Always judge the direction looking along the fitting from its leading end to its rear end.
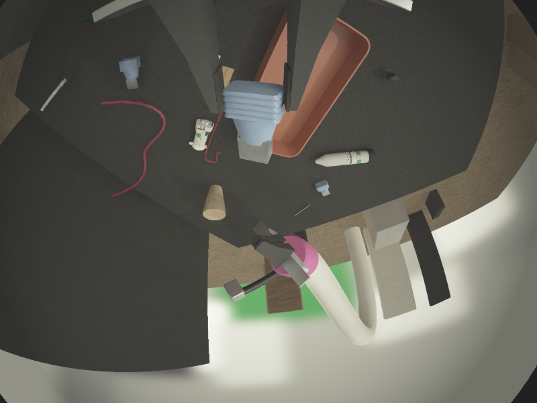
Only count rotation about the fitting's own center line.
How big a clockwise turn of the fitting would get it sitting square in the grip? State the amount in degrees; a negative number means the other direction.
18.7
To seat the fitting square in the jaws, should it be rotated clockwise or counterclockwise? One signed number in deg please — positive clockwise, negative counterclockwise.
18.7
